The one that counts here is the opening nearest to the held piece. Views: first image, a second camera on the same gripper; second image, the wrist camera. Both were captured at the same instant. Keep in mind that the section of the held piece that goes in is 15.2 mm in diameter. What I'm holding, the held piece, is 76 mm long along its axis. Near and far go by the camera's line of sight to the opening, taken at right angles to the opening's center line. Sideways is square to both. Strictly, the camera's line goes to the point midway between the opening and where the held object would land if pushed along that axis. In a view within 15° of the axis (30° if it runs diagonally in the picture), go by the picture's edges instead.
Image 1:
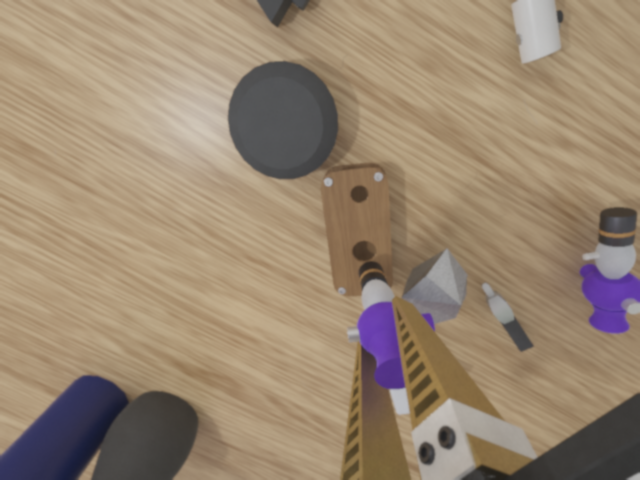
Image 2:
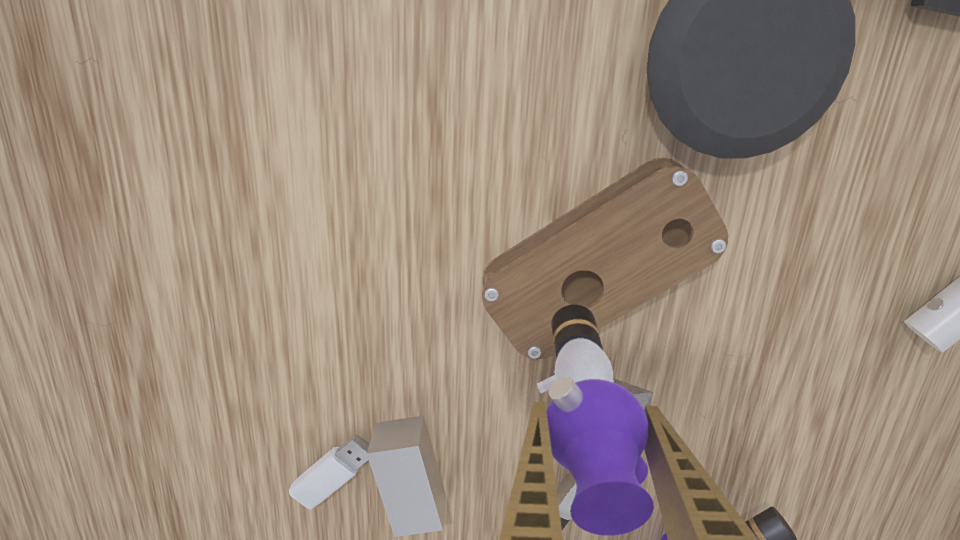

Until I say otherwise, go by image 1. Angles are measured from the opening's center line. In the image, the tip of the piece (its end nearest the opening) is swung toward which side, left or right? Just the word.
left
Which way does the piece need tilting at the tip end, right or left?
Right
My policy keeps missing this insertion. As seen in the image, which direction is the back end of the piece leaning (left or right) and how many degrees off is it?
Right, 6 degrees
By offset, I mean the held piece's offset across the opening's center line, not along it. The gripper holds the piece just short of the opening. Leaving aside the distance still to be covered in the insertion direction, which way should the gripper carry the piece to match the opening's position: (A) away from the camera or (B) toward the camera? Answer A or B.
B
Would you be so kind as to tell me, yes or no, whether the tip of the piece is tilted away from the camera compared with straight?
No
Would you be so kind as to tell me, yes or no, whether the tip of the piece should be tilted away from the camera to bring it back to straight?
Yes
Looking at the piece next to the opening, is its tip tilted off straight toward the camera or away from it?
Its tip is tilted off toward the camera.
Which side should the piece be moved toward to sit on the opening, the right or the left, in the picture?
left
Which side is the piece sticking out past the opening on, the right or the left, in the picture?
right
